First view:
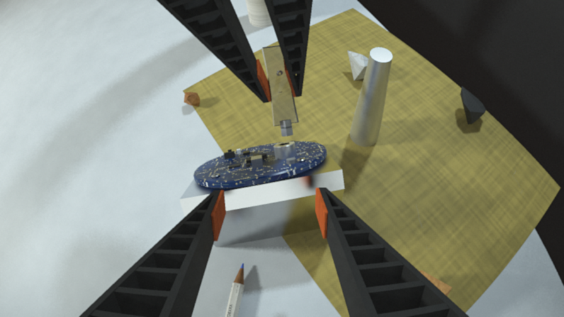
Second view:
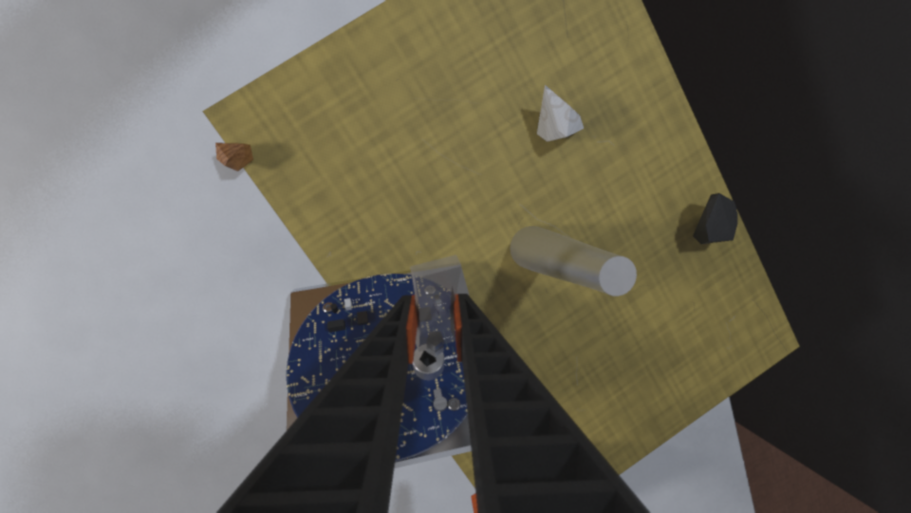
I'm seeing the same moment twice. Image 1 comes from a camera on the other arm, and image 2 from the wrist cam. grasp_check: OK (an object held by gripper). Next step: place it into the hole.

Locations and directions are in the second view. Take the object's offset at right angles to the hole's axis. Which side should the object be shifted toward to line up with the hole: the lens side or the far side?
the lens side
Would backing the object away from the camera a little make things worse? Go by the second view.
Yes
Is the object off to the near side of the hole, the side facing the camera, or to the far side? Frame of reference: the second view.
far
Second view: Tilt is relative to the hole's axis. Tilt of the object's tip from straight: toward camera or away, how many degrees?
Toward, 3°
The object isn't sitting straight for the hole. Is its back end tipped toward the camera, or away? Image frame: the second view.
Away
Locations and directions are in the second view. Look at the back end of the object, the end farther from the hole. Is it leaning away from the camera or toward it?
Away
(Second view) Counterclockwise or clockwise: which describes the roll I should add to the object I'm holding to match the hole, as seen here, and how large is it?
Clockwise, 8°.
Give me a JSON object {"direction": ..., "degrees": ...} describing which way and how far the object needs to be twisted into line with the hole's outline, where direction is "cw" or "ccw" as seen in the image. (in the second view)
{"direction": "cw", "degrees": 8}
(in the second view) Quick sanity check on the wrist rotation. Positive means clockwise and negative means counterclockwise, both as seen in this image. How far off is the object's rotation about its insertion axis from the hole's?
-8°
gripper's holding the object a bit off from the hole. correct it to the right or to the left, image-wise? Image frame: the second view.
to the left
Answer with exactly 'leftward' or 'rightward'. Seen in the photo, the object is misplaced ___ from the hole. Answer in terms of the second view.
rightward
